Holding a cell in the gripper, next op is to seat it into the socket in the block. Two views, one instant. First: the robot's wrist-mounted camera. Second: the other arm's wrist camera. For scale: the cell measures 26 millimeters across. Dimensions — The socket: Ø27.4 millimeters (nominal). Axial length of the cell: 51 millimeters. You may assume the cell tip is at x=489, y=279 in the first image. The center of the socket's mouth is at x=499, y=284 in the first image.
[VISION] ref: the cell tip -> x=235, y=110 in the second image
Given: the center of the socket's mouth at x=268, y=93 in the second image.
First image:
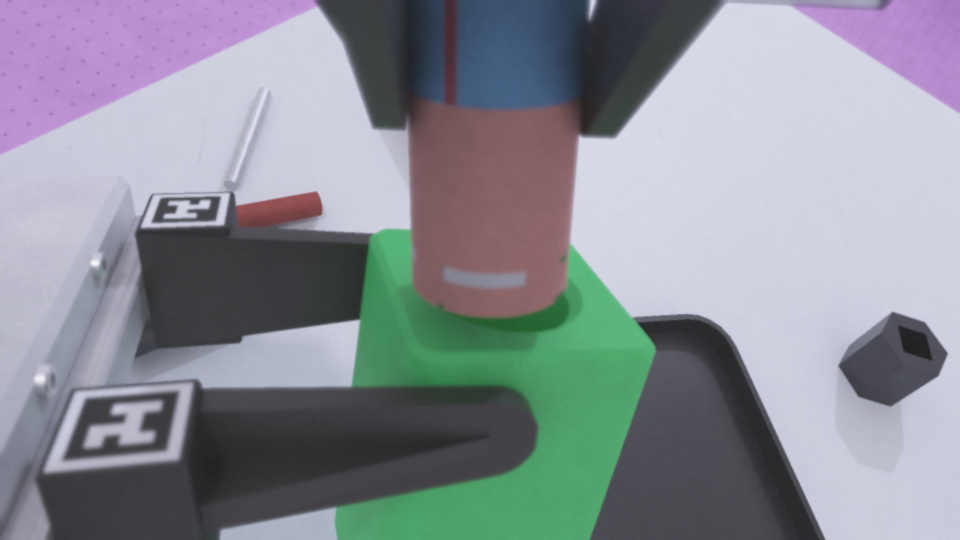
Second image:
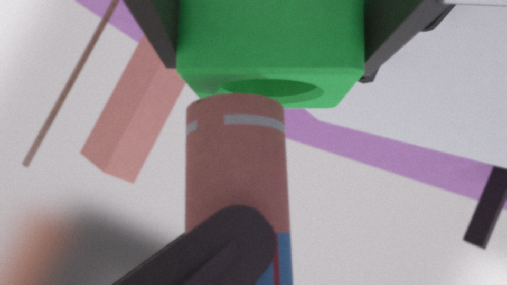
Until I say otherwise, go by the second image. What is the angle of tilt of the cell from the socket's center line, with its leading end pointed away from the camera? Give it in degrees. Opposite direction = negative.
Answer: +9
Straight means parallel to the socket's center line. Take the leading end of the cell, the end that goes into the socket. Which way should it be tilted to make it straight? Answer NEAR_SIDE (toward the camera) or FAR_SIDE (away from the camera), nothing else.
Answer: NEAR_SIDE
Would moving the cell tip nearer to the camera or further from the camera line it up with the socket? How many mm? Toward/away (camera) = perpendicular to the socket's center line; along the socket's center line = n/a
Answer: further, 5.4 mm
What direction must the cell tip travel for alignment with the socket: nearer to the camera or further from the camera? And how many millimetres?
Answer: further, 5.4 mm
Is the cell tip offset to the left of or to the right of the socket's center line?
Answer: left
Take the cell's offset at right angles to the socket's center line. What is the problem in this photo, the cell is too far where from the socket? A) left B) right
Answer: A
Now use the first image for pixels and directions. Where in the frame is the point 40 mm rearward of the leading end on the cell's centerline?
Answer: x=496, y=33
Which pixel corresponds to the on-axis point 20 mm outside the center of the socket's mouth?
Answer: x=522, y=184
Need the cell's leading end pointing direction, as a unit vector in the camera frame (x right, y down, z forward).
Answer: [-0.03, 0.89, 0.46]
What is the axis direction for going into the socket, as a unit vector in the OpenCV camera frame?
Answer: [-0.19, 0.87, 0.46]
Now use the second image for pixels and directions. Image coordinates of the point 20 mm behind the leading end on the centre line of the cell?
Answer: x=236, y=184
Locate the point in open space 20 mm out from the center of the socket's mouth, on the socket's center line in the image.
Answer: x=267, y=164
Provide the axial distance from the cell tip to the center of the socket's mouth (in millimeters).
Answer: 6.0 mm
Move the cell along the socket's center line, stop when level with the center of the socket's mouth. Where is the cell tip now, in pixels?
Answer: x=235, y=88
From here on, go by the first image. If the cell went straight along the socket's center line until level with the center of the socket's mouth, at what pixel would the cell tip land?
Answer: x=482, y=309
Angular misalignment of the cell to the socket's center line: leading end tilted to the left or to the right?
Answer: right
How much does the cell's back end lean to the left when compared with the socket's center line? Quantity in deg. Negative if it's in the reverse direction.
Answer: +9
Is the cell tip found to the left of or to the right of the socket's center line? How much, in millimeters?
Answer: left, 2.0 mm
